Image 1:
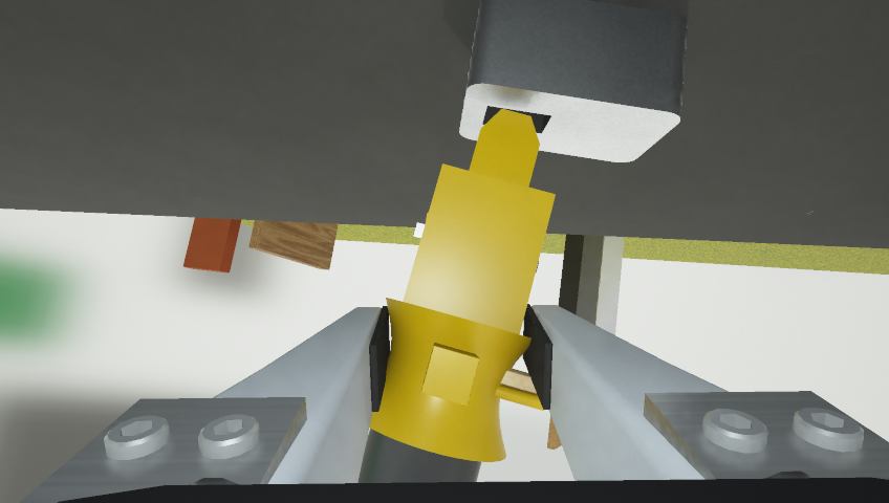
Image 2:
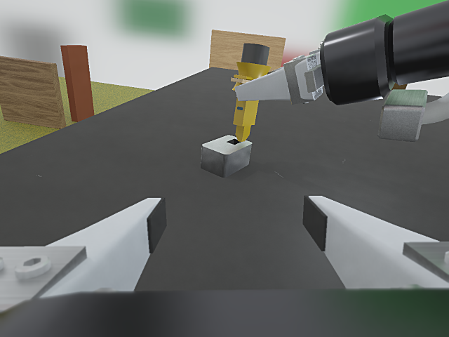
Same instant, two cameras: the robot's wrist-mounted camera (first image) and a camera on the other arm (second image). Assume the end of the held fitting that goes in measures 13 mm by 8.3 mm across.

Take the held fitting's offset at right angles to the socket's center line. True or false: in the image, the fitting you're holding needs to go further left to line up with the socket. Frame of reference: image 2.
True
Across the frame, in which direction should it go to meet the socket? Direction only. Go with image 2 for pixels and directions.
left
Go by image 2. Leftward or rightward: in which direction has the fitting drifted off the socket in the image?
Rightward
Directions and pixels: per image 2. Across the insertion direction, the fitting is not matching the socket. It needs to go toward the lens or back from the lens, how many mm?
Back from the lens, 2.6 mm.
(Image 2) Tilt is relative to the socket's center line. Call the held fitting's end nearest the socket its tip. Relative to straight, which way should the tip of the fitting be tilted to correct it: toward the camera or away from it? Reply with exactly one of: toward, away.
away
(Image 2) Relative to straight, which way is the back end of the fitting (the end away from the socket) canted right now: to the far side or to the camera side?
Far side
